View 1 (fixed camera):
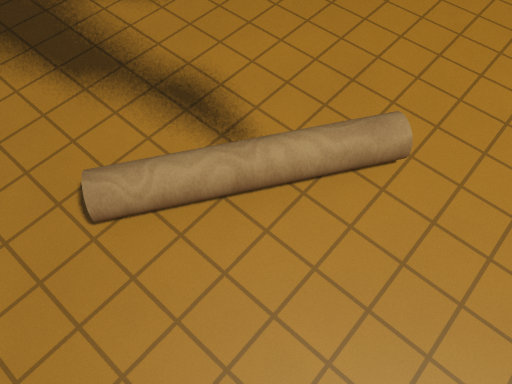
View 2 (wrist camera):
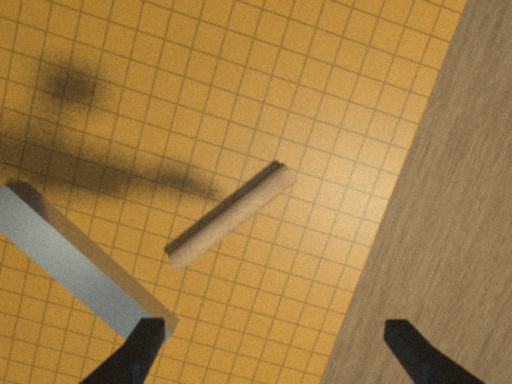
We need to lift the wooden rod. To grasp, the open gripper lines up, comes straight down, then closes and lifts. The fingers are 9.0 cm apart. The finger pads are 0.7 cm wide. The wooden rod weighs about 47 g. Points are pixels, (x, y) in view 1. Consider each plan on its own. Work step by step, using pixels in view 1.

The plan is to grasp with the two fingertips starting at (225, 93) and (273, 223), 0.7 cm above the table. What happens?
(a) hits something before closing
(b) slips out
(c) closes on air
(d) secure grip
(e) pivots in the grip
Way in: clear.
The fingers overlap it by 1.8 cm from their tips.
Width at the pads: 2.4 cm
Once gripped, the pads press on it head-on.
Weight: about 47 g
Center of mass: (253, 163), 0.0 cm horizontally from the middle of where it's gripped
The pads can hold that.
Answer: d

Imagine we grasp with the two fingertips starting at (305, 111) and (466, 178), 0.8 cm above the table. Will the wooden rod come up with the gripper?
Way in: clear.
The fingers overlap it by 1.7 cm from their tips.
They meet a corner or a slope.
That's too steep for friction to hold.
Answer: No.
